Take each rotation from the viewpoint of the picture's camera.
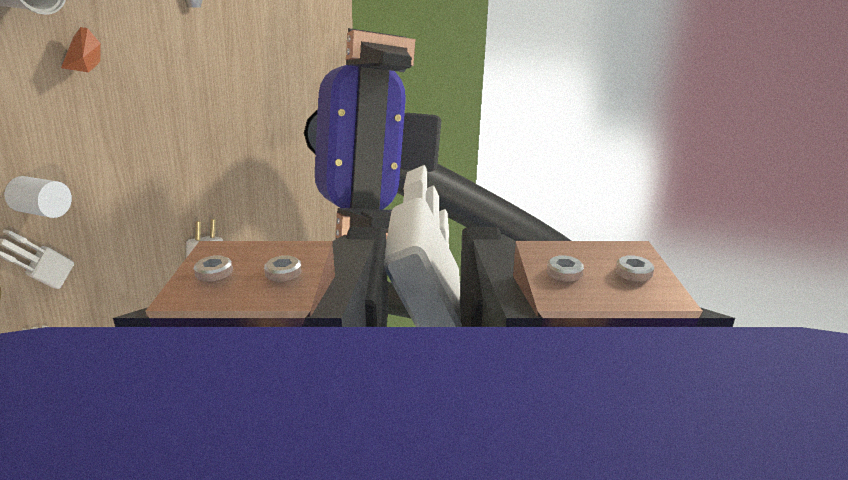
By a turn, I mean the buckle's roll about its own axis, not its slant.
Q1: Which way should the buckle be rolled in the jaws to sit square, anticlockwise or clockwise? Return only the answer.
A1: Clockwise
